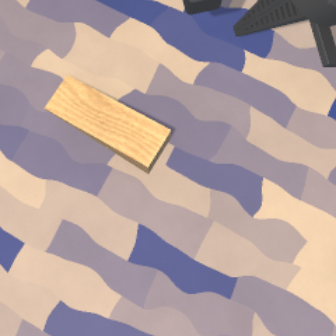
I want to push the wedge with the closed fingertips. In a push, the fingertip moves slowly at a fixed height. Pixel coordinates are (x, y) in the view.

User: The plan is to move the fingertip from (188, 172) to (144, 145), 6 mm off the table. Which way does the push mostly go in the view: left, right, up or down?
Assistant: left

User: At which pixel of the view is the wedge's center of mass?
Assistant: (121, 129)

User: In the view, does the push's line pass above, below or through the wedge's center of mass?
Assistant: Through it

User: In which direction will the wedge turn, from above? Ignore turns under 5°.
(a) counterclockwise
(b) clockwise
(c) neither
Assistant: c
